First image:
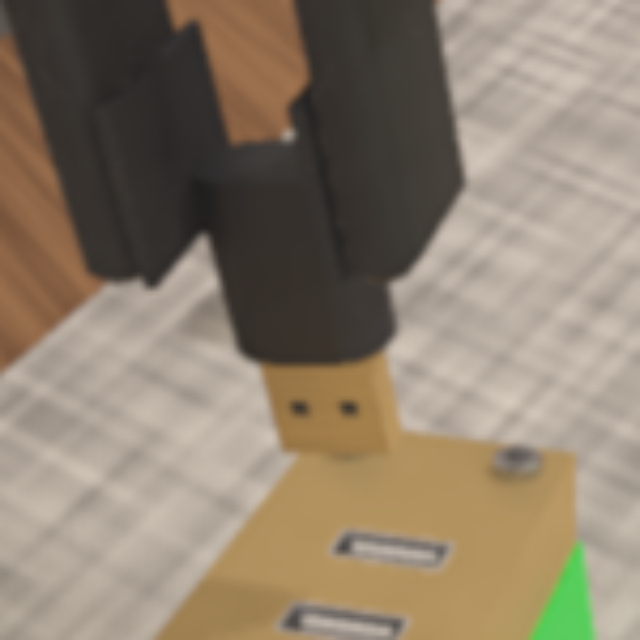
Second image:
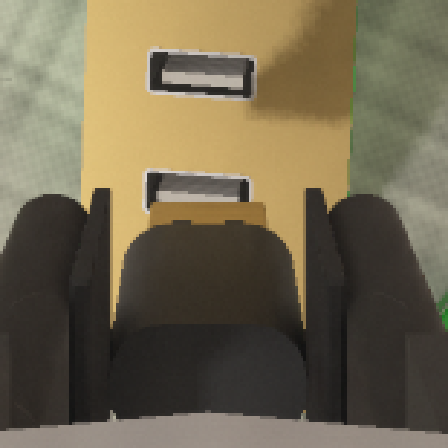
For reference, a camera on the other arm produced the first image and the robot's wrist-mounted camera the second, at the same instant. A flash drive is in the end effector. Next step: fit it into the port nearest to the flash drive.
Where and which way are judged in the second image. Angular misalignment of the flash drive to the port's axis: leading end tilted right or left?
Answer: Left
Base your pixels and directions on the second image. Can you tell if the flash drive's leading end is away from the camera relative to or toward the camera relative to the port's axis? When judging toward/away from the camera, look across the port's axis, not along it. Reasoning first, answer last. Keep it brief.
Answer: The second image: leading end at (208, 223), port at (197, 194)
The first image: leading end at (342, 444), port at (391, 549)
Let g be the gap along the axis, d the offset away from the second image's camera, and s the offset to the right in the second image
s ≈ 1.9 mm
In the second image it looks 2.4 mm out along the axis: 0.43 g + 0.9 d - 0.01 s = 2.4
In the first image it looks 11.2 mm out along the axis: 0.84 g + 0.45 d + 0.29 s = 11.2
Solving: g = 15.1 mm, d = -4.5 mm
Answer: Toward
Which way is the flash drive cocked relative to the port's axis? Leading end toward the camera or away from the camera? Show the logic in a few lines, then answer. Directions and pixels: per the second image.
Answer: If it were straight, the flash drive would be seen about 27° from end-on
It's seen about 22° from end-on
Its rear end leans 27 - 22 = 5° toward the camera, so its leading end points away from the camera
Answer: Away
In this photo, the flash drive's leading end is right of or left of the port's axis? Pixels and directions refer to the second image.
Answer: Right
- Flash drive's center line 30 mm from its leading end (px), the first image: (278, 172)
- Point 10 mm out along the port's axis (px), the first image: (385, 470)
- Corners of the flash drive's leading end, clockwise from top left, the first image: (295, 431), (404, 433), (391, 456), (281, 454)
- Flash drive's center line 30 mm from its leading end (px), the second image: (208, 377)
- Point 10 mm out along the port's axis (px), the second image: (186, 235)
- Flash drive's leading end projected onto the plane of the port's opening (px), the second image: (221, 162)
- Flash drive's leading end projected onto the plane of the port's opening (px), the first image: (354, 566)
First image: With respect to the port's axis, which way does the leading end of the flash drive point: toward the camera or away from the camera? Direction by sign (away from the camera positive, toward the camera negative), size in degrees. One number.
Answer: +1
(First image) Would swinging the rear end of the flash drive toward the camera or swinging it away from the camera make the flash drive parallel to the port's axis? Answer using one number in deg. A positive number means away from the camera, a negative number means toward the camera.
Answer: +1
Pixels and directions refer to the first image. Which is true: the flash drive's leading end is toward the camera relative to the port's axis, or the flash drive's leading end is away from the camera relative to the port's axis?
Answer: Toward
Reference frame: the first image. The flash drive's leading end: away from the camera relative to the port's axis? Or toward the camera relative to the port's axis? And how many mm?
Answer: Toward, 2.8 mm
